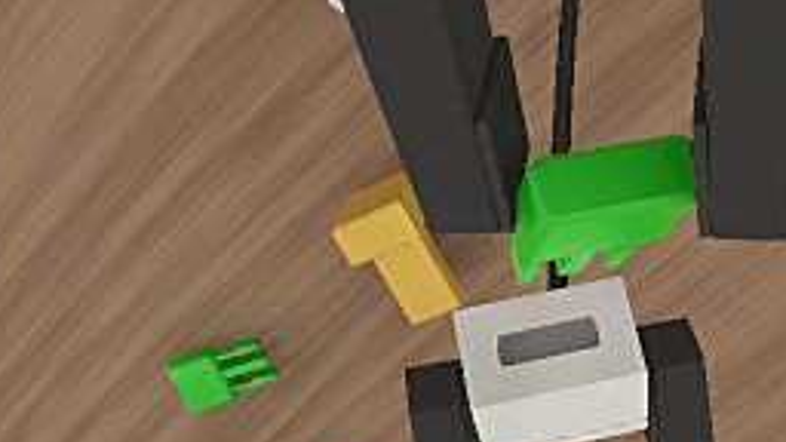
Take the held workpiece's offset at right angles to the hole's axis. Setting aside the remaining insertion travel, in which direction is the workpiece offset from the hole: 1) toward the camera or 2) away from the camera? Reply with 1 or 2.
1
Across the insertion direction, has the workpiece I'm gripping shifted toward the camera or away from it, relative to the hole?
It has shifted toward the camera.
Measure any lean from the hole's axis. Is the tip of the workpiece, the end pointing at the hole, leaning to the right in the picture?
No
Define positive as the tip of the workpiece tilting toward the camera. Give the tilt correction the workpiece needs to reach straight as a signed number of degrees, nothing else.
18
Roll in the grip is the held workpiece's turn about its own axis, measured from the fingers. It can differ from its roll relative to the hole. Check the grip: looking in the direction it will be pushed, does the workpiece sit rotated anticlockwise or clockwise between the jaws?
It sits rotated anticlockwise between the jaws.
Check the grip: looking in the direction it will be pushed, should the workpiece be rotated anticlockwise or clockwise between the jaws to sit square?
It should be rotated clockwise between the jaws.
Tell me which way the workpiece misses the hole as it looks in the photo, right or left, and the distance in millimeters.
Right, 4.3 millimeters
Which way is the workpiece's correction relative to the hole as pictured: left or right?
Left
